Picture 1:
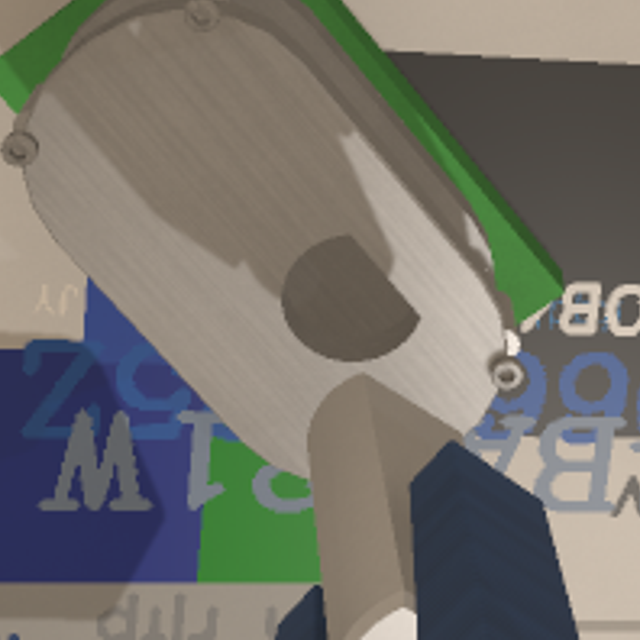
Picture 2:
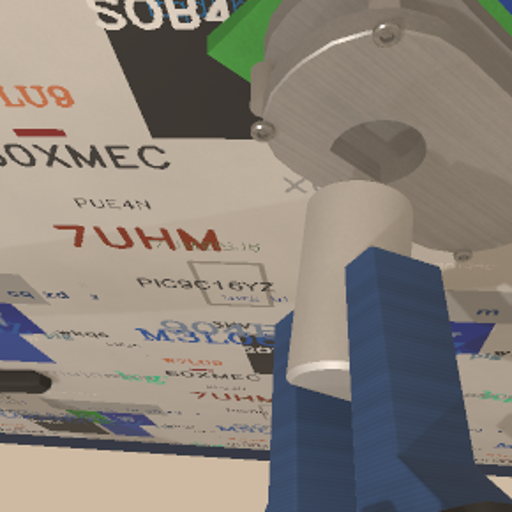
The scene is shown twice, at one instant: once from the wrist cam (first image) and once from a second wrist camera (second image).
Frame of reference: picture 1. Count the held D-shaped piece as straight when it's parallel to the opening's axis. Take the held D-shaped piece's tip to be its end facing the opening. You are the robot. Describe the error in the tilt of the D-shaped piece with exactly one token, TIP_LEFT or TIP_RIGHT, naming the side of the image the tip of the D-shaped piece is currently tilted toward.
TIP_LEFT
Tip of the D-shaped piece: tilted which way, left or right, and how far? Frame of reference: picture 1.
7° to the left
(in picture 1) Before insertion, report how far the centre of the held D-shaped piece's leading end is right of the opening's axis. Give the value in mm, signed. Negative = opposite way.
3.7
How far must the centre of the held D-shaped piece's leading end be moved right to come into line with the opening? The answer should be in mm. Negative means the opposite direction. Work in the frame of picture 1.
-3.7
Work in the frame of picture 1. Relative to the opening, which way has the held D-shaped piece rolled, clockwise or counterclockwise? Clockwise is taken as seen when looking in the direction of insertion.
Counterclockwise
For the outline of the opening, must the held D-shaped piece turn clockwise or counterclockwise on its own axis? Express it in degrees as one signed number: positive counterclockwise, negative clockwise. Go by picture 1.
-14
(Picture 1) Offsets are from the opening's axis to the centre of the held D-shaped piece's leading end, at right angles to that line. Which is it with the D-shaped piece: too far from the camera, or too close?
Too far from the camera, 6.6 mm.
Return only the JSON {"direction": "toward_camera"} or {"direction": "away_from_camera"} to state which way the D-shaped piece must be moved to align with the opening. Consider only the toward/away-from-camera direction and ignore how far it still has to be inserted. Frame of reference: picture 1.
{"direction": "toward_camera"}
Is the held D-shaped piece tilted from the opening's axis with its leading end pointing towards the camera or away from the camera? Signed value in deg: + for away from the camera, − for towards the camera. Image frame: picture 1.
0
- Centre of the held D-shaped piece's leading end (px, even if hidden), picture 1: (384, 430)
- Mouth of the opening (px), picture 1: (353, 299)
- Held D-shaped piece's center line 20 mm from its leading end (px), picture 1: (410, 561)
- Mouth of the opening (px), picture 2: (377, 154)
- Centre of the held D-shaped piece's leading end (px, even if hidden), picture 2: (359, 208)
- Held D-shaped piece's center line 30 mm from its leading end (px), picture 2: (346, 368)
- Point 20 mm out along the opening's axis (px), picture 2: (384, 241)
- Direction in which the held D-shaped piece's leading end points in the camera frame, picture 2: [0.12, -0.90, 0.42]
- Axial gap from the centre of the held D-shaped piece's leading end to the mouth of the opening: 16.9 mm
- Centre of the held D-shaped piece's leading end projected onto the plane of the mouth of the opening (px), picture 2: (355, 133)
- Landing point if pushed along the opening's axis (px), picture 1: (381, 342)
